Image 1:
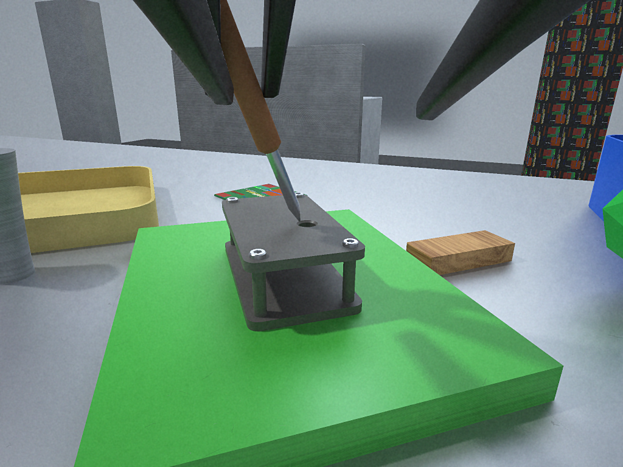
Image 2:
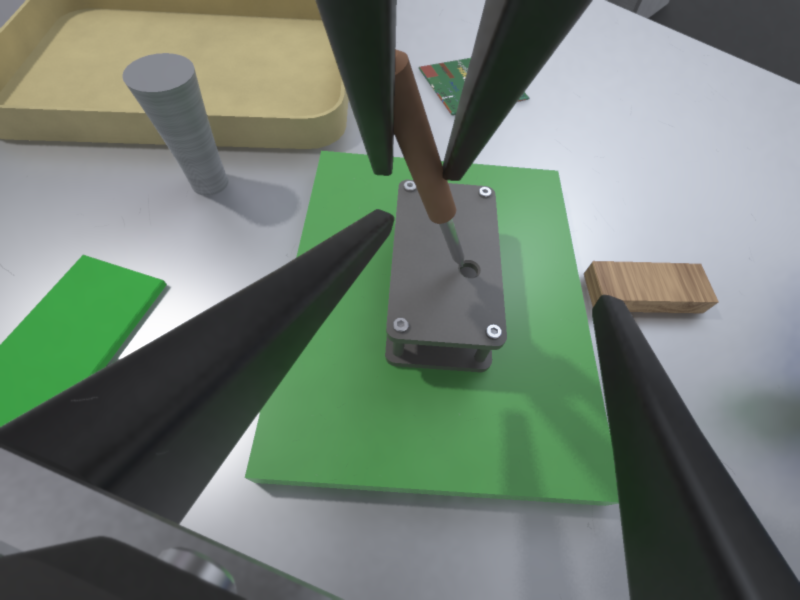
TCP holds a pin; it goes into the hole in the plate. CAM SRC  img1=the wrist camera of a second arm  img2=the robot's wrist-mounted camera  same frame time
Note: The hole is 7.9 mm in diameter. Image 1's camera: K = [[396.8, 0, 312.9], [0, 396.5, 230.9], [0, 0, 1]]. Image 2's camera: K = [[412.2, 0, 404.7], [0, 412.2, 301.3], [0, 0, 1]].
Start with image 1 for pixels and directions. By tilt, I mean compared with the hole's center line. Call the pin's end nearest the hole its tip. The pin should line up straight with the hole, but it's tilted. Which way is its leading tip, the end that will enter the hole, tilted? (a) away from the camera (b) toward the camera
a
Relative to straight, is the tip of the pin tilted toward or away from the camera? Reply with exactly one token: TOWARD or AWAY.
AWAY
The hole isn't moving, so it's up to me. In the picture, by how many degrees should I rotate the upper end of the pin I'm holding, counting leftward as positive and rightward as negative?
-19°
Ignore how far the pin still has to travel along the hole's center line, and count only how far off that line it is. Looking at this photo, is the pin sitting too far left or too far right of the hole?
It's sitting too far left.
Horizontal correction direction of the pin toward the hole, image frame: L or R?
R
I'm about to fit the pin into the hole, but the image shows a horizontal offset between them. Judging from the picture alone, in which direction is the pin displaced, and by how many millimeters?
Left, 3.3 mm.
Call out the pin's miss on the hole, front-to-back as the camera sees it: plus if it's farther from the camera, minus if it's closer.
-0.9 mm
